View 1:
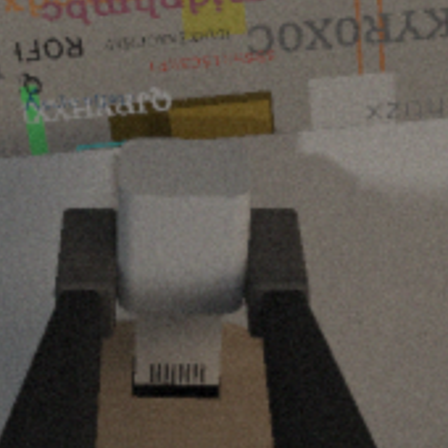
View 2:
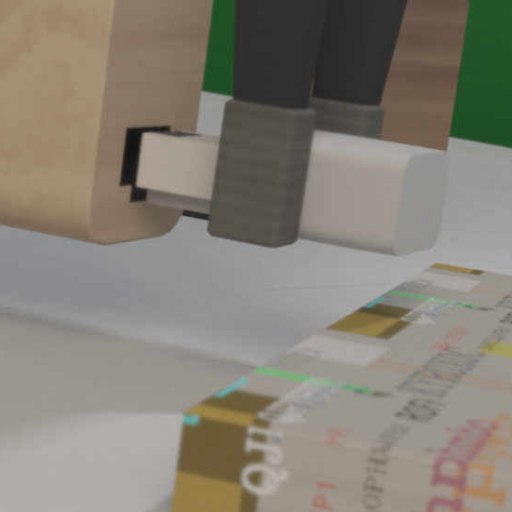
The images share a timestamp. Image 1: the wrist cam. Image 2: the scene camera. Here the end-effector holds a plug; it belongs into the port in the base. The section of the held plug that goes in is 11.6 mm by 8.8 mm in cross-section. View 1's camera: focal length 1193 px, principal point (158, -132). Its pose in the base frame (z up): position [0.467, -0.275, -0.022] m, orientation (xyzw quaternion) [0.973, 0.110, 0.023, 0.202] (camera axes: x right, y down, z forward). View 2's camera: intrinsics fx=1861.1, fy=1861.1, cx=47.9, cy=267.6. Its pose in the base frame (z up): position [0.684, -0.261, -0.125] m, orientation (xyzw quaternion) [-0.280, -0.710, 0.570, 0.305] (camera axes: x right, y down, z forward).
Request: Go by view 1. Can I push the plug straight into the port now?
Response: Yes. It's lined up and straight, so guide it straight in.
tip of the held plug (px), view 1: (176, 366)
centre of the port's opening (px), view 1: (175, 377)
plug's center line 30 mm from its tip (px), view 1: (183, 194)
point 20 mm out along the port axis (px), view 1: (181, 266)
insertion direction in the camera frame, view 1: [-0.03, 0.92, 0.40]
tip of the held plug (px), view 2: (159, 157)
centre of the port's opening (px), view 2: (145, 155)
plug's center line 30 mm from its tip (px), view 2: (386, 196)
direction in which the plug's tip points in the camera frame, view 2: [-0.86, -0.18, 0.48]
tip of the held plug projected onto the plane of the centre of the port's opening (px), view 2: (145, 155)
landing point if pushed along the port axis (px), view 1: (175, 377)
